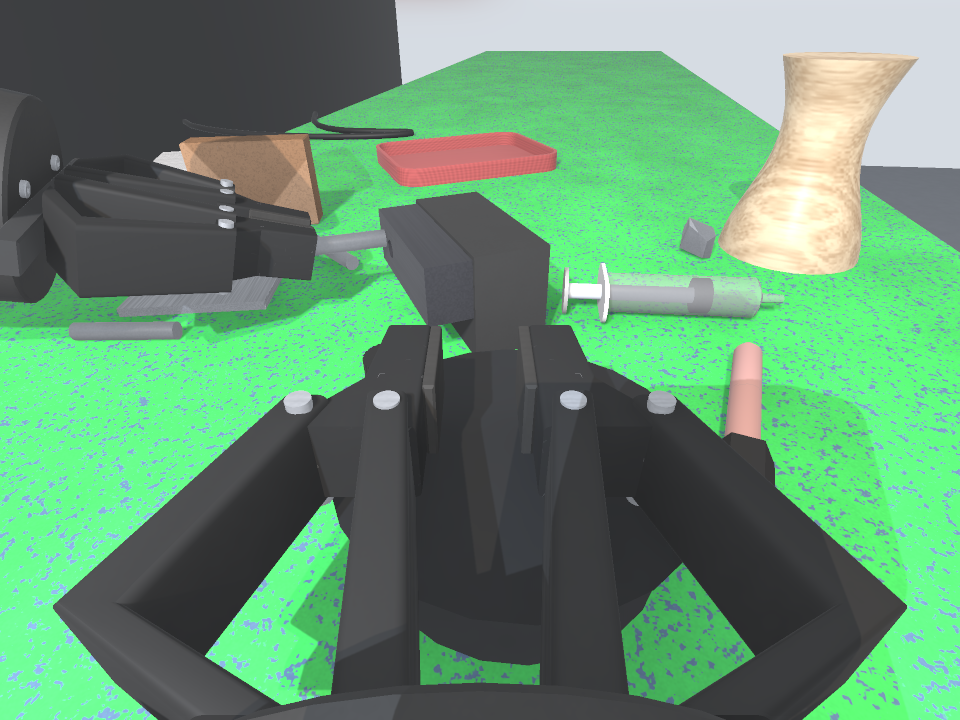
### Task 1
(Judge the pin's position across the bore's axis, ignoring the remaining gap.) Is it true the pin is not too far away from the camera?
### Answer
No
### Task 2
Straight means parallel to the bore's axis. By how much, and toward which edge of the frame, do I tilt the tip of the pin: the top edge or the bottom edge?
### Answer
2° toward the top edge
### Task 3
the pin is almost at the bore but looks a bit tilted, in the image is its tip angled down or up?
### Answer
its tip is angled down.
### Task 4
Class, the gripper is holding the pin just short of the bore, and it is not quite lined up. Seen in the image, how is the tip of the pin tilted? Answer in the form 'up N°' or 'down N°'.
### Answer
down 2°
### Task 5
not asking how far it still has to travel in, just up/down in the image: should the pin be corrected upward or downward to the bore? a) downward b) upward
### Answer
a
